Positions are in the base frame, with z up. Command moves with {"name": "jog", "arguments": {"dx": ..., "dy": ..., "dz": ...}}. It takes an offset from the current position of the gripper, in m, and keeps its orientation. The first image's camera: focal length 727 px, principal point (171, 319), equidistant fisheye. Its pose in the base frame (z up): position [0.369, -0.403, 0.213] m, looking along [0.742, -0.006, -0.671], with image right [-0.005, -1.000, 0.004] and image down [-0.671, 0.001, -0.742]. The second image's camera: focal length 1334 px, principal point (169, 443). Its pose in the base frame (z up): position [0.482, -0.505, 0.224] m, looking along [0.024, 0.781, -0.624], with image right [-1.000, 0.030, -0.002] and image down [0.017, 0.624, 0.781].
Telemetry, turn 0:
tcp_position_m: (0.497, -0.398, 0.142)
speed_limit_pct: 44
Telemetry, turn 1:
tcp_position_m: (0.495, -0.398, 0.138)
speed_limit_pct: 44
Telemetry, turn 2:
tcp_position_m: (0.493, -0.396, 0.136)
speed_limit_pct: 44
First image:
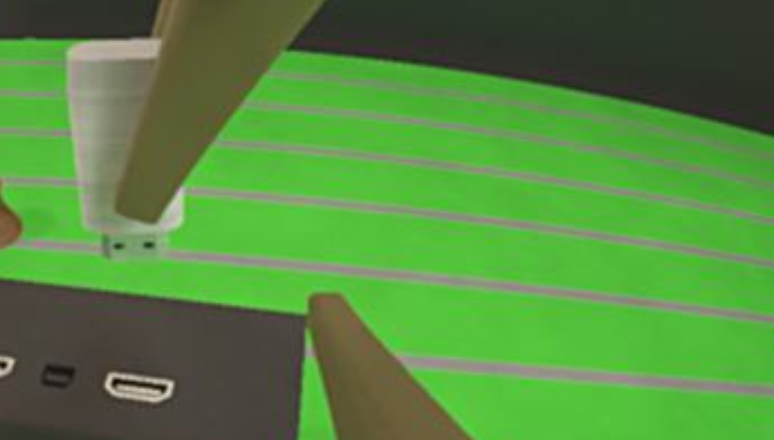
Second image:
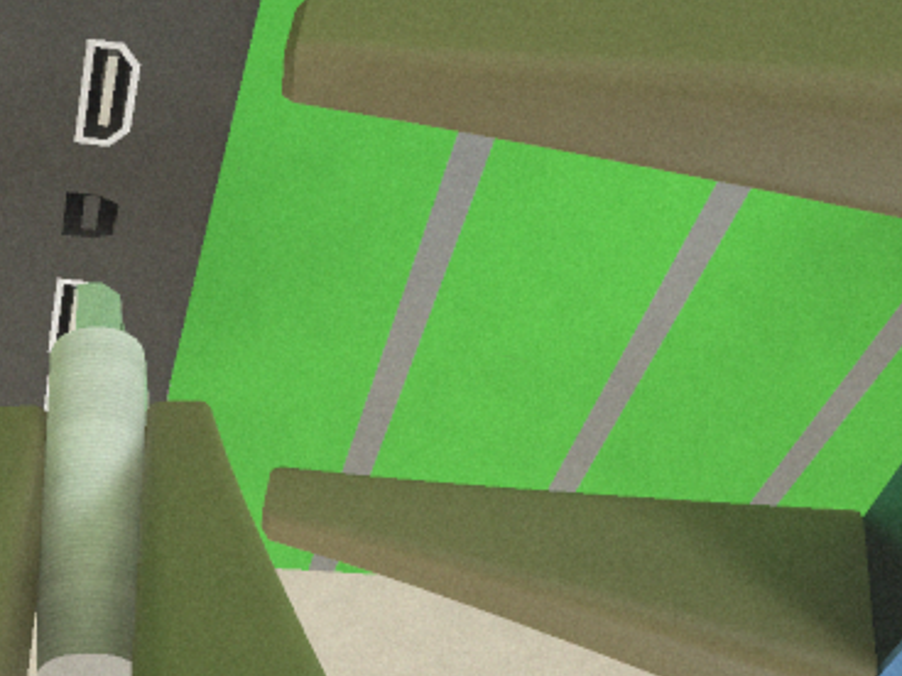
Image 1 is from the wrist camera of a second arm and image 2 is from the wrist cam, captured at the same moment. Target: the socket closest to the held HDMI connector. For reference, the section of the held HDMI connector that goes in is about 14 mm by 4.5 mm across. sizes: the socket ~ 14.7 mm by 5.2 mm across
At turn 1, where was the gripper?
(0.495, -0.398, 0.138)
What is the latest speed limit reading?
44%
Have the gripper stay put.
{"name": "jog", "arguments": {"dx": 0.000, "dy": 0.000, "dz": 0.000}}
